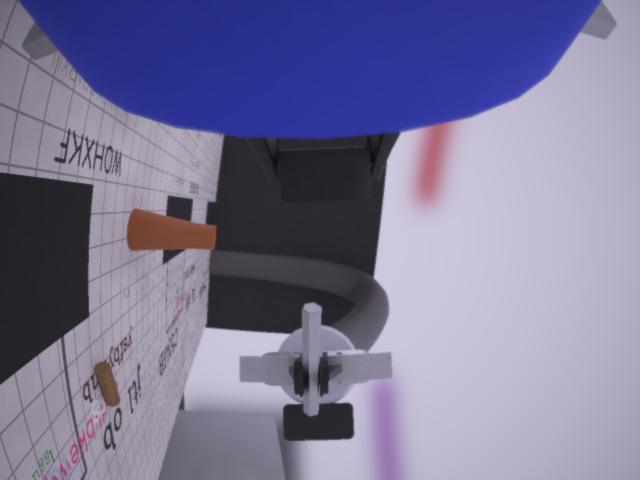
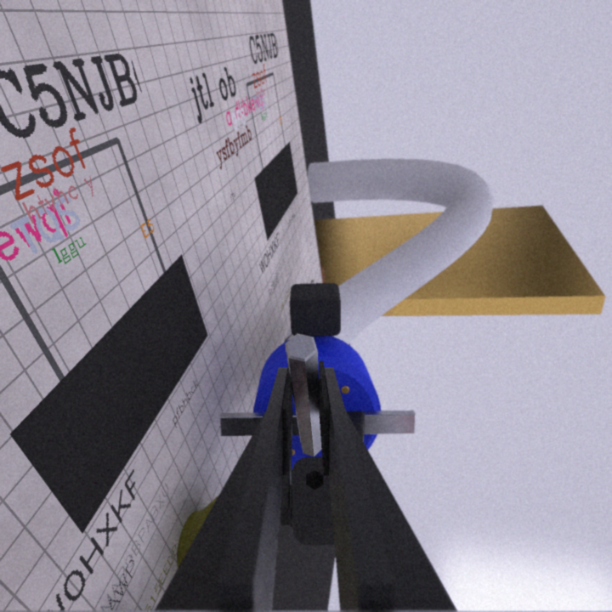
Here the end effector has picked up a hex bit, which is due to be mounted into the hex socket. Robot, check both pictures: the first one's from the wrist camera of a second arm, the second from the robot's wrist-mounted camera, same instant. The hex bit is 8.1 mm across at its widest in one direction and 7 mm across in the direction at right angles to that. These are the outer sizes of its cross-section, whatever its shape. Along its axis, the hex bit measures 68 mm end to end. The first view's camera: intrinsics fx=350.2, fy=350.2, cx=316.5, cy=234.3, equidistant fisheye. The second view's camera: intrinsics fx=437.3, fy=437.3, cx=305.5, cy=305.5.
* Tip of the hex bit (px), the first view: (311, 307)
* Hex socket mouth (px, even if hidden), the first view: (311, 196)
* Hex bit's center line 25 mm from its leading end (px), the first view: (311, 352)
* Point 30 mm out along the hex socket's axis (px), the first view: (315, 279)
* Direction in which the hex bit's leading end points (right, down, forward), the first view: [0.01, -0.91, -0.41]
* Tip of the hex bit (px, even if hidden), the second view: (311, 446)
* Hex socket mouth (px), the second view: (314, 479)
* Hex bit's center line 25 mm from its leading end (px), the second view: (308, 418)
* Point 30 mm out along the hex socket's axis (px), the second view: (316, 446)
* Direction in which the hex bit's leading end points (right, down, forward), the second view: [0.05, 0.60, 0.80]
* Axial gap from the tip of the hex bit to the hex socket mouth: 45.2 mm
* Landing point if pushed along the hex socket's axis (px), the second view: (309, 498)
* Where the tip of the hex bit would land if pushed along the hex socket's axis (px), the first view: (305, 193)
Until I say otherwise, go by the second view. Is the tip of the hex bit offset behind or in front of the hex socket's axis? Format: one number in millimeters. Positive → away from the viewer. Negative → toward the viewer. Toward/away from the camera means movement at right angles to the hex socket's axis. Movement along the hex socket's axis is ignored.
-8.3
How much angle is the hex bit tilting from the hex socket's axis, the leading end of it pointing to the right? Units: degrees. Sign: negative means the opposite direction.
2.6
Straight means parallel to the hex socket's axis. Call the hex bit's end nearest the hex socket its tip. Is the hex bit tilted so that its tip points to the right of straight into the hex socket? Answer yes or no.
yes
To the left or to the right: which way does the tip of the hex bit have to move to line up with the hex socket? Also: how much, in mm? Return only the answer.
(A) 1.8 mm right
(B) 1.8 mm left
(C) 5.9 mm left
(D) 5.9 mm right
A
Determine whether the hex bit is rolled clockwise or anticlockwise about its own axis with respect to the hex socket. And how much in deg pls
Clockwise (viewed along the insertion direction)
11.9° anticlockwise
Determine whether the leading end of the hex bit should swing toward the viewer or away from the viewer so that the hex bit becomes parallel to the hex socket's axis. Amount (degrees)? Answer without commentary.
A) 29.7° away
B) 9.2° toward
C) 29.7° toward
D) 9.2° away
B
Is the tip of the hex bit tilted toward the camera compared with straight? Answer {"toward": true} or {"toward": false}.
{"toward": false}
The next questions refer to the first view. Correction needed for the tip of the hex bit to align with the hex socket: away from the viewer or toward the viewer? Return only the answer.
Toward
